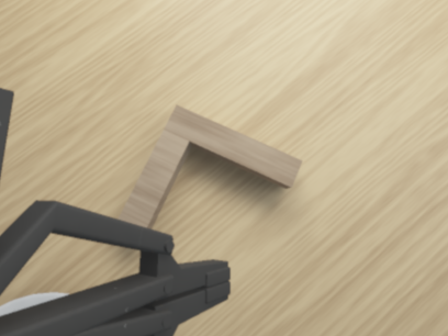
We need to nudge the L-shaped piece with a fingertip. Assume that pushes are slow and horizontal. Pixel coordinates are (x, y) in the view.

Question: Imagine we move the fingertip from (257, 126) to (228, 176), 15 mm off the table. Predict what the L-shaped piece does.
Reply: It slides, and turns clockwise by about 25° (seen from above).
